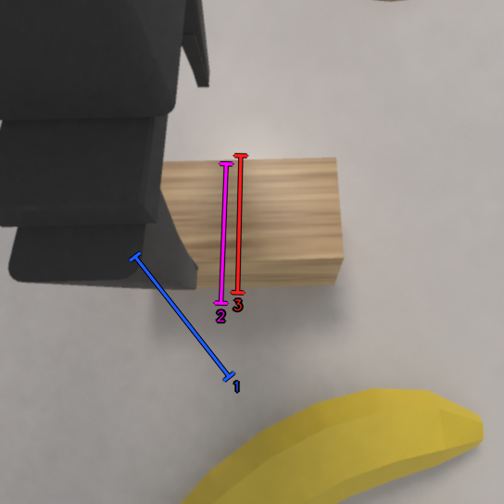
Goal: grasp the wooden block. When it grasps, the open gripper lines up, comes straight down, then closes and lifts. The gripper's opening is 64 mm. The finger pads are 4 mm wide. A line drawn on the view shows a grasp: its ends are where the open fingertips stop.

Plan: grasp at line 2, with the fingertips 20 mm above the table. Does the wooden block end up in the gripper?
Yes
